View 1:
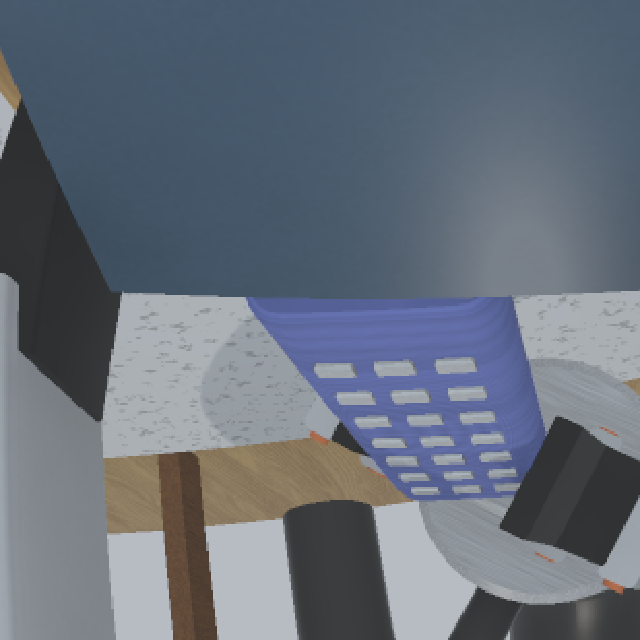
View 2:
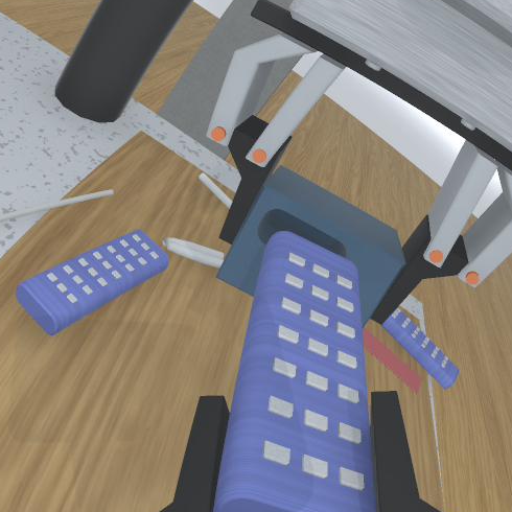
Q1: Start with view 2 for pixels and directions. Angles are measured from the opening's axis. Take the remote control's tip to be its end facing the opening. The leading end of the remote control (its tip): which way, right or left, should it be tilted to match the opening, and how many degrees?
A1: Right, 4.5°
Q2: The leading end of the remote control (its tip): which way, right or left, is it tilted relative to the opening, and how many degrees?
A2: Left, 4.5°
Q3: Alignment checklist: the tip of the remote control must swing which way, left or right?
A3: right
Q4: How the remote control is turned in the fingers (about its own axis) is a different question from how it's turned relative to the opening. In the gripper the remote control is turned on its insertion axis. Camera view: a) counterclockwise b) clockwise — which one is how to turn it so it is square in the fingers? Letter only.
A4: a
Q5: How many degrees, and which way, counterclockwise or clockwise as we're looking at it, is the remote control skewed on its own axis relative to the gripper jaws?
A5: 30.7 degrees clockwise
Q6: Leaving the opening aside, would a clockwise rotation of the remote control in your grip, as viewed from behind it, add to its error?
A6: Yes
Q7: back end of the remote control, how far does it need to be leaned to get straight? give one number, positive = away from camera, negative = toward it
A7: -9.3°
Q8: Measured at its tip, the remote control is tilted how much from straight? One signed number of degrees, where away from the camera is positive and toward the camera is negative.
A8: -9.3°
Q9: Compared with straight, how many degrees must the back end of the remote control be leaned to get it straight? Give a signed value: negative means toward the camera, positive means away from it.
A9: -9.3°
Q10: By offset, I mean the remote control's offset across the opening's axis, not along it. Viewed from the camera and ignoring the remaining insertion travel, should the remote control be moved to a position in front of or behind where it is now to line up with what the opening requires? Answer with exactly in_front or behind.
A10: in_front
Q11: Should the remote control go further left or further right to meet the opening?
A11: left
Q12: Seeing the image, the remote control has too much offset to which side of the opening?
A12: The right
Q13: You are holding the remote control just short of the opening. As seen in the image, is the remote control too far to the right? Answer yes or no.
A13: Yes
